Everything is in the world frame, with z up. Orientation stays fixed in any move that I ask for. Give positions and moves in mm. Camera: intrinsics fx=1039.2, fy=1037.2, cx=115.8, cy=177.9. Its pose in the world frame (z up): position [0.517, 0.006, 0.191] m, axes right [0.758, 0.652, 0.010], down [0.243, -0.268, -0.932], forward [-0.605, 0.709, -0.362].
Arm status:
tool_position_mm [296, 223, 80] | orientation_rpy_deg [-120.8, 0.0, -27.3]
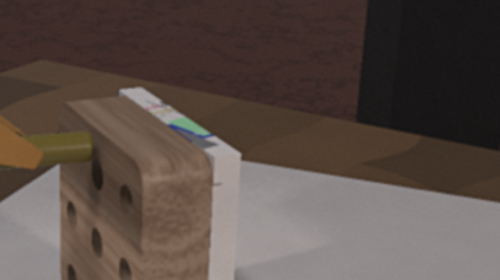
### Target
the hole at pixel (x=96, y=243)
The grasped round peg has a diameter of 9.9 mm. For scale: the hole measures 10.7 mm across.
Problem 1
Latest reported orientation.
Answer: [-120.8, 0.0, -27.3]
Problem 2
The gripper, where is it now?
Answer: [296, 223, 80]
